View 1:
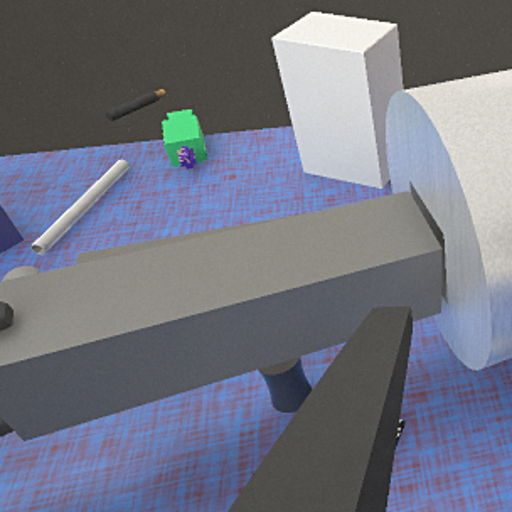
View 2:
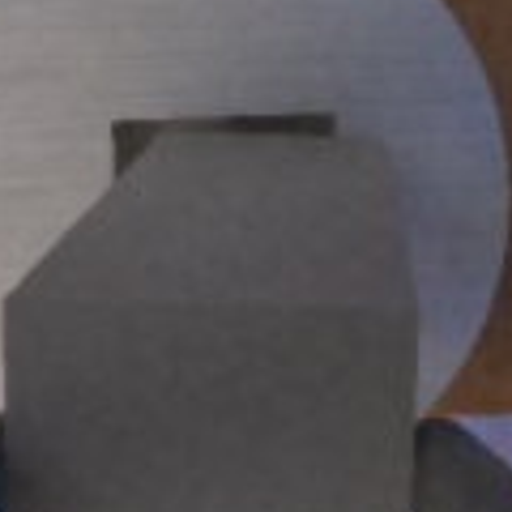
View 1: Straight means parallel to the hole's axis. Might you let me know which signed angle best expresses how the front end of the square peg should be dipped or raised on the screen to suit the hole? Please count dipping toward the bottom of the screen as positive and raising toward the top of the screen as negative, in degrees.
-1.5°
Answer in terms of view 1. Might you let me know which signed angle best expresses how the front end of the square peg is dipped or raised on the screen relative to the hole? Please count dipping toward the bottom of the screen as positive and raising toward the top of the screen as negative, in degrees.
+1.5°
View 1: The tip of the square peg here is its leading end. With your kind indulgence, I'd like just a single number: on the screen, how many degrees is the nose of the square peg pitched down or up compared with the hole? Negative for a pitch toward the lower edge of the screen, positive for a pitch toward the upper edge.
-1.5°
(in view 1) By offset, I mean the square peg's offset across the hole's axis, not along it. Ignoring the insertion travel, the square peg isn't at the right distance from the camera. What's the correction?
Bring it closer to the camera.
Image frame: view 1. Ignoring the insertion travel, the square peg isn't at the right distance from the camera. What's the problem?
It's too far from the camera.
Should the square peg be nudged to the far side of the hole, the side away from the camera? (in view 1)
No
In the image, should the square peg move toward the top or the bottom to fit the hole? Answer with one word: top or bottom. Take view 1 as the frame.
top
